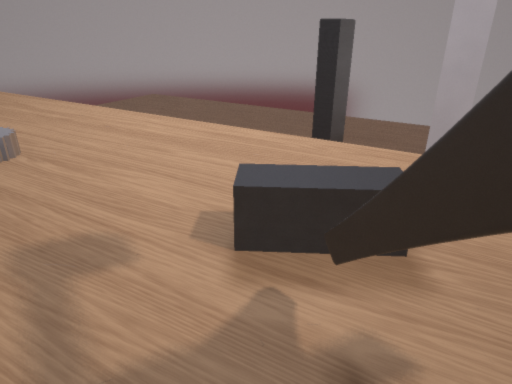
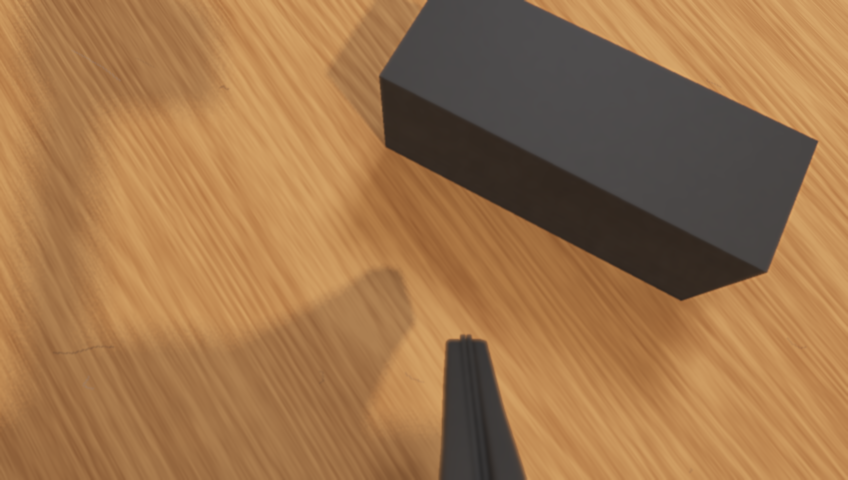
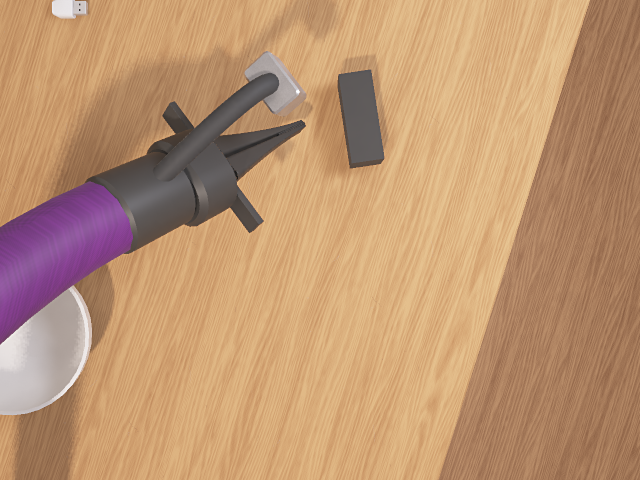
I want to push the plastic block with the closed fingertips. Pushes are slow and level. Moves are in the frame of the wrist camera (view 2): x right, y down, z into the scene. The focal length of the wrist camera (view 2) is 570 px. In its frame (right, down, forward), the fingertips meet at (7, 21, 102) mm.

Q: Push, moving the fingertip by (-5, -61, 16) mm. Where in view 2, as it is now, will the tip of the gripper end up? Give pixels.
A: (435, 47)

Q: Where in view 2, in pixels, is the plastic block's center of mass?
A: (573, 144)

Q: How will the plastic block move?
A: It slides, and turns clockwise by about 20° (seen from above).
